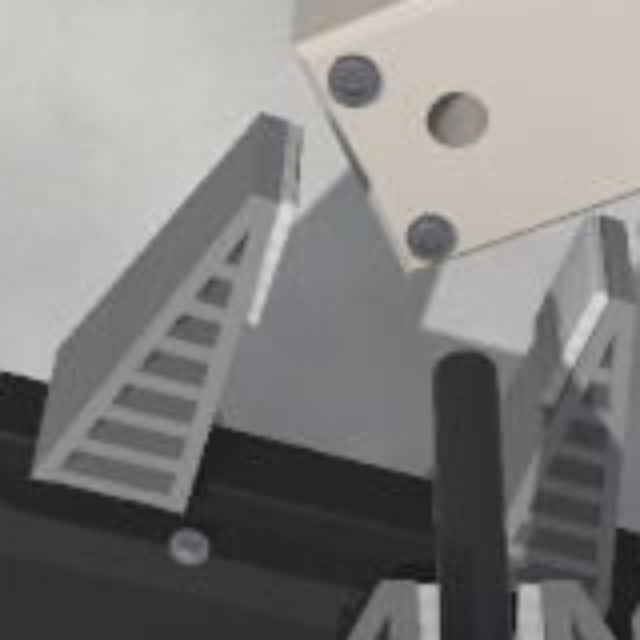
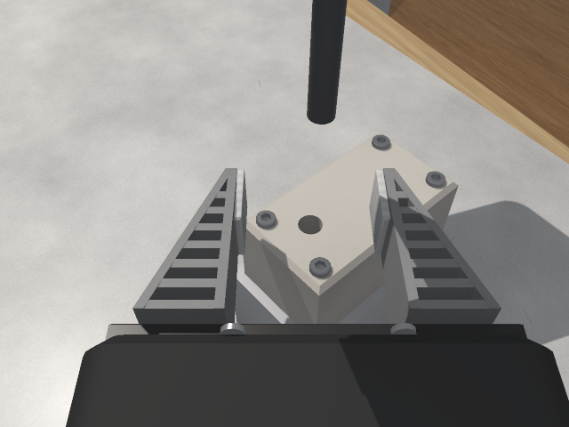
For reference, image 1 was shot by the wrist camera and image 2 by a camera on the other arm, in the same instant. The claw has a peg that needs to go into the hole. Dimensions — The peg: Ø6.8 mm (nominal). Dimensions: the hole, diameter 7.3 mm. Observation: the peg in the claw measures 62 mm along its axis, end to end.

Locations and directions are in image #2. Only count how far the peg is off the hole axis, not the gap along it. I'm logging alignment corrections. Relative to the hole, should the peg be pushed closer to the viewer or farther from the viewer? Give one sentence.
It should be pushed farther from the viewer.

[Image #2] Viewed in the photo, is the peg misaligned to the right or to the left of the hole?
Right

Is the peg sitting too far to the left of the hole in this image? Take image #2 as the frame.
No

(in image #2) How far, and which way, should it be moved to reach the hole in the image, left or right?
0.9 mm left
